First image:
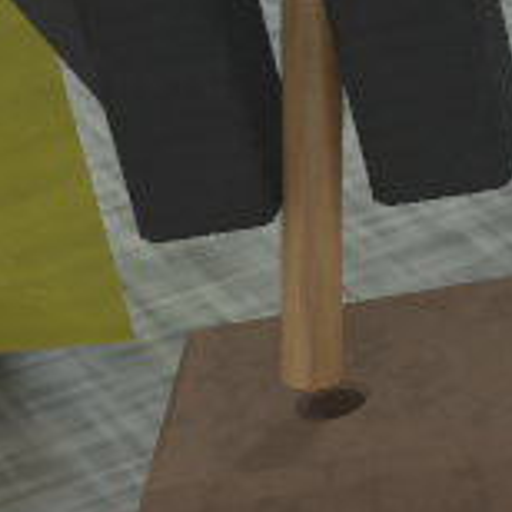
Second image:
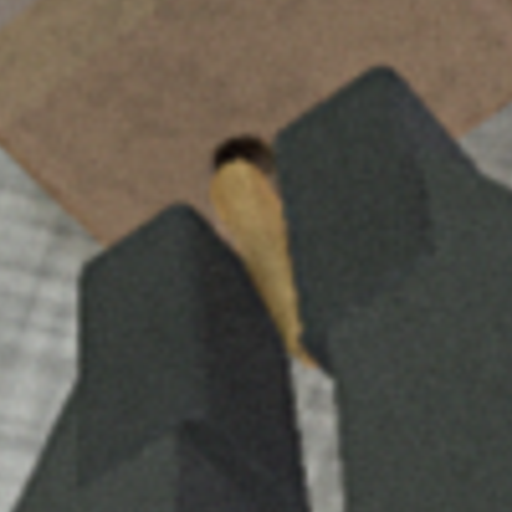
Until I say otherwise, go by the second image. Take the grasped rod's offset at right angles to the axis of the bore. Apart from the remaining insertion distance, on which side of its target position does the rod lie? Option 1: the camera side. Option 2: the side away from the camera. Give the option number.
2

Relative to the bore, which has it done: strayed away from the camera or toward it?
away

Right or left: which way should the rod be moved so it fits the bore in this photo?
right

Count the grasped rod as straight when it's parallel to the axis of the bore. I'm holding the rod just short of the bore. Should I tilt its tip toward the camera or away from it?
Toward the camera.

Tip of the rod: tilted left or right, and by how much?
Left by 8°

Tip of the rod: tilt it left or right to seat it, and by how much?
Right by 8°
